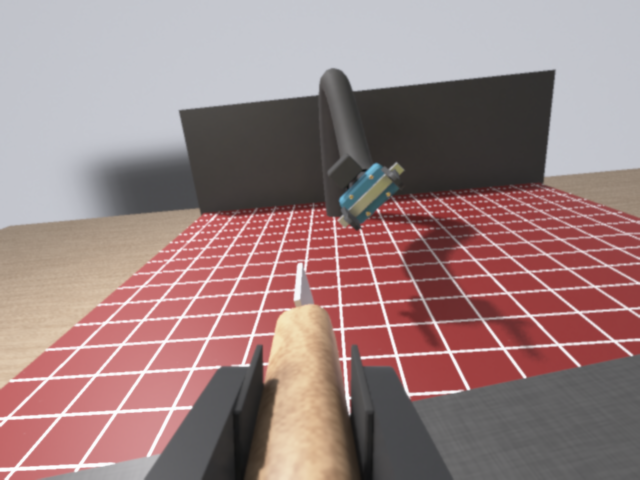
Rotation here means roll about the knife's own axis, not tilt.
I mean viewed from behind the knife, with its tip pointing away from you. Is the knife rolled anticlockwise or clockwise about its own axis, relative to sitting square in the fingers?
anticlockwise

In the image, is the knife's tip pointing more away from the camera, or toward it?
away
